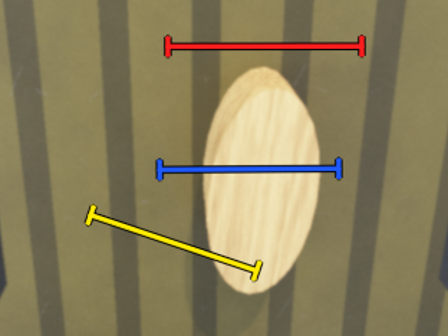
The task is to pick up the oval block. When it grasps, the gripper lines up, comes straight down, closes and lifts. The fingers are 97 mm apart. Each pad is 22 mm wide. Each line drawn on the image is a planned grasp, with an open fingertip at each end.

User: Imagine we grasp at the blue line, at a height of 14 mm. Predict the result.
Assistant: It's held firmly, and lifts cleanly.
